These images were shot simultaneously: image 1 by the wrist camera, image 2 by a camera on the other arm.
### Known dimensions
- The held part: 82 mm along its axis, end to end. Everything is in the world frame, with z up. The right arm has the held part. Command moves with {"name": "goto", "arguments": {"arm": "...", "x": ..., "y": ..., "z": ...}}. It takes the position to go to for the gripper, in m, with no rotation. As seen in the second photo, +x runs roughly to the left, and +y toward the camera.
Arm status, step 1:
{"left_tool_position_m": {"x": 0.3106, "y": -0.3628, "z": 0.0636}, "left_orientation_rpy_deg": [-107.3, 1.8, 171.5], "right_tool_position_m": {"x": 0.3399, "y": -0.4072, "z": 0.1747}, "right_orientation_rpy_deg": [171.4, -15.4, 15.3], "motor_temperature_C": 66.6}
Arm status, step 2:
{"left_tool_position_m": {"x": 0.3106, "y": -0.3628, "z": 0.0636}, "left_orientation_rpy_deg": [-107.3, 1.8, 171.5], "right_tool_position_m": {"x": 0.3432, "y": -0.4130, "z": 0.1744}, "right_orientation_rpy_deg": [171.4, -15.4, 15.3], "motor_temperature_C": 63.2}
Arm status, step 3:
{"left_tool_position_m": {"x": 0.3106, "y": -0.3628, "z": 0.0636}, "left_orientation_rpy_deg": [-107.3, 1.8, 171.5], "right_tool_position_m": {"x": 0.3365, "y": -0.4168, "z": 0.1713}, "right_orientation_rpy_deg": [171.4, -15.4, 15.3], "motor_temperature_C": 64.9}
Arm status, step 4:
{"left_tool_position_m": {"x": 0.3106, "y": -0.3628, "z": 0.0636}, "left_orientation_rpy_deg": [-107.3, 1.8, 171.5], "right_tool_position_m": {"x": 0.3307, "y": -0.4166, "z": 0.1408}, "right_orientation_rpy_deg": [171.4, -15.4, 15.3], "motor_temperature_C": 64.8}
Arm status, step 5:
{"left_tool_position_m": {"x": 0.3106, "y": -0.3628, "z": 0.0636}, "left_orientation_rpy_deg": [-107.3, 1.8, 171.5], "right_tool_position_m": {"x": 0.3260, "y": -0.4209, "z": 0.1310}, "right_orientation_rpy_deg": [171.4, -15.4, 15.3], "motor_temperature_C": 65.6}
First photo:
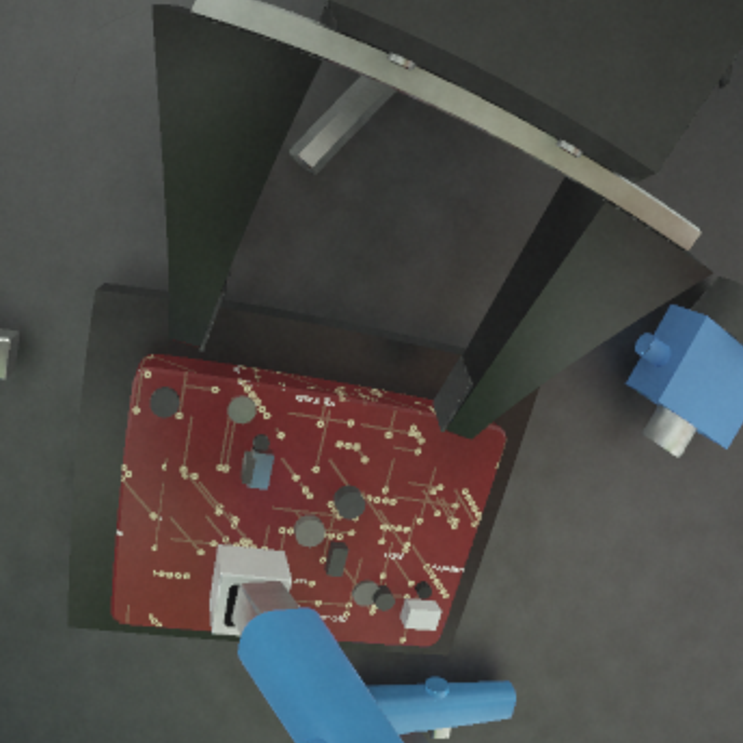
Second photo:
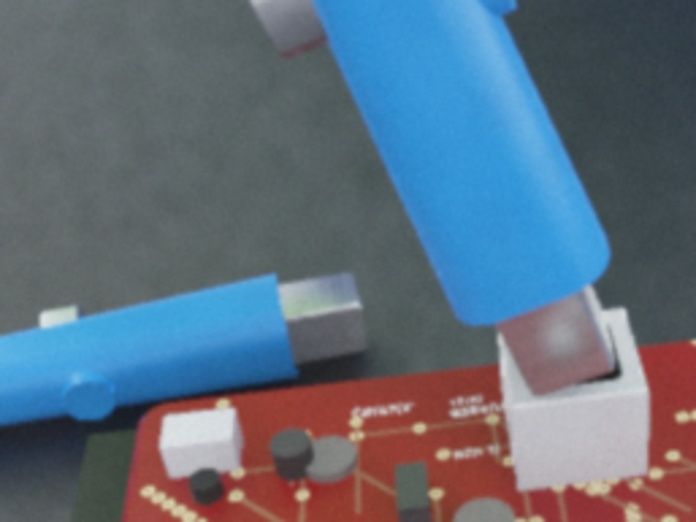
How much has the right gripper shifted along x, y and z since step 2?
{"x": -0.0172, "y": -0.0079, "z": -0.0434}

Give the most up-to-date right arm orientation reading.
[171.4, -15.4, 15.3]

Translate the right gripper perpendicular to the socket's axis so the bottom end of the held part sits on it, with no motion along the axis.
{"name": "goto", "arguments": {"arm": "right", "x": 0.3256, "y": -0.4247, "z": 0.1310}}
